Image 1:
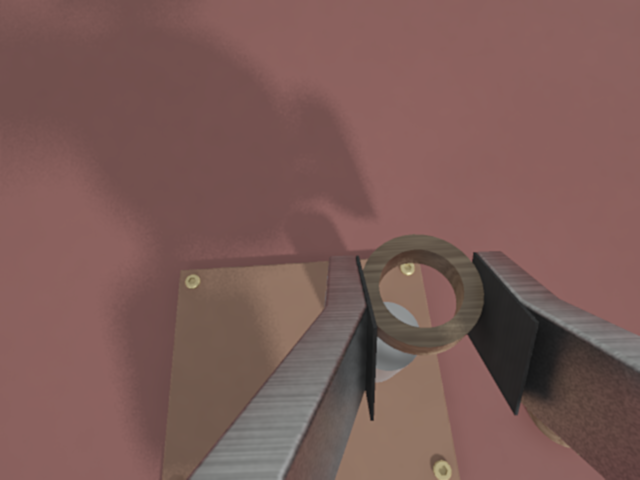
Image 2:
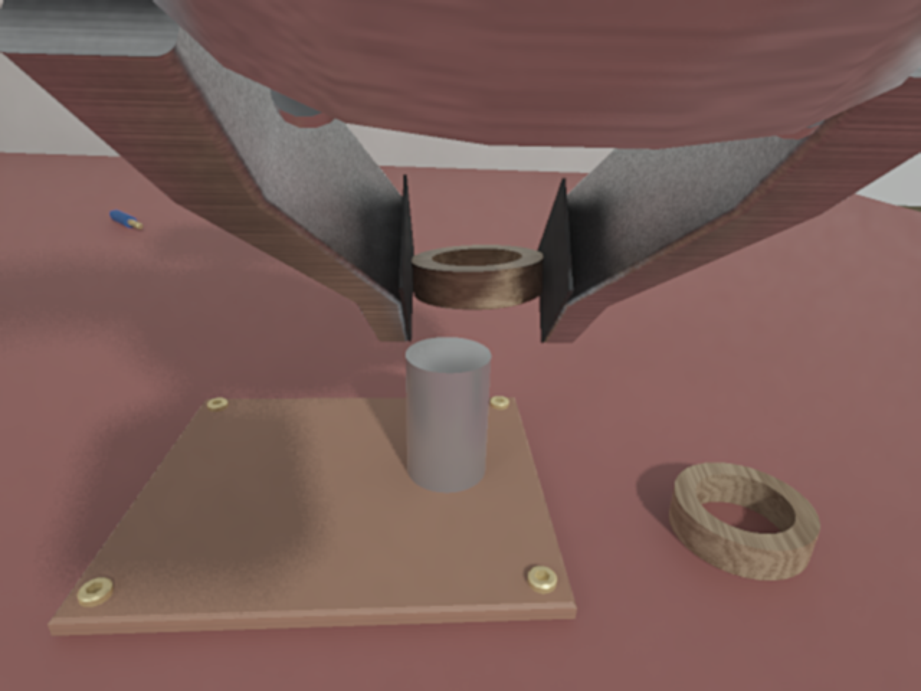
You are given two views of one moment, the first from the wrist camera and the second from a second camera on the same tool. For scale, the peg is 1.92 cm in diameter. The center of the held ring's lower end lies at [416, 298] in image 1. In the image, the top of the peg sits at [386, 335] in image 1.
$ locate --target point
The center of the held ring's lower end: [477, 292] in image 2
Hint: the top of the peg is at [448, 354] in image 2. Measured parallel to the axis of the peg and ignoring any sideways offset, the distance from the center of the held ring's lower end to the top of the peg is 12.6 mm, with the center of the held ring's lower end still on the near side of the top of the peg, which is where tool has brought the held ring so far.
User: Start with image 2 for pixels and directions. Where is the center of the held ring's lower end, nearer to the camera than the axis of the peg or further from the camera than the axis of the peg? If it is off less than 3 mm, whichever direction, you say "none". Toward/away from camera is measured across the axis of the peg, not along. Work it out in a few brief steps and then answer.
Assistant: Image 2: bottom at [477, 292], peg at [448, 354]
Image 1: bottom at [416, 298], peg at [386, 335]
Let g be the gap along the axis, d the offset away from image 2's camera, and s the offset to the right in image 2
s ≈ 6.2 mm
In image 2 it looks 14.2 mm out along the axis: 0.91 g + 0.42 d - 0.01 s = 14.2
In image 1 it looks 12.1 mm out along the axis: 0.26 g + 0.76 d + 0.6 s = 12.1
Solving: g = 12.6 mm, d = 6.7 mm
Answer: further
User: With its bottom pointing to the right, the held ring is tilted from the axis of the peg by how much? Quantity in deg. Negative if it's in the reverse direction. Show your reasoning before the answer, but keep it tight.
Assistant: Bottom at [477, 292]
10 mm back along its center line: [476, 248]
If it were straight, that would be at [479, 248]
The difference has a component of 2.8 px to the left
At about 4.52 px/mm, that's 2.8 / 4.52 = 0.6 mm
Its top leans asin(0.6 / 10) = 3° that way, so its bottom points to the right
Answer: +3
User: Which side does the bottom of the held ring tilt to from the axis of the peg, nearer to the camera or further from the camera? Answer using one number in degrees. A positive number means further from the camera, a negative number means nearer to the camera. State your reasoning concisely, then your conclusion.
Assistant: If it were straight, the held ring would be seen about 71° from end-on
It's seen about 75° from end-on
Its top leans 75 - 71 = 4° further from the camera, so its bottom points nearer to the camera
Answer: -4
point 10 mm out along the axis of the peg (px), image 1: [392, 326]
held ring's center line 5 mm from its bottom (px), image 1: [419, 291]
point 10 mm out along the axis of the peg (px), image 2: [449, 312]
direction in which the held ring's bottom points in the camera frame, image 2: [0.03, 0.94, 0.33]
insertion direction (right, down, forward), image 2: [-0.03, 0.92, 0.40]
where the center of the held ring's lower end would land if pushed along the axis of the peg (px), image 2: [475, 342]
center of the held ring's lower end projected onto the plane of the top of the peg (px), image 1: [406, 311]
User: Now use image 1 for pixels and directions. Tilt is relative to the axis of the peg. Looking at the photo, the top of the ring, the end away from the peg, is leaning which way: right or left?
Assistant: left
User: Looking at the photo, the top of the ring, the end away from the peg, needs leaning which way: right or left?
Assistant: right
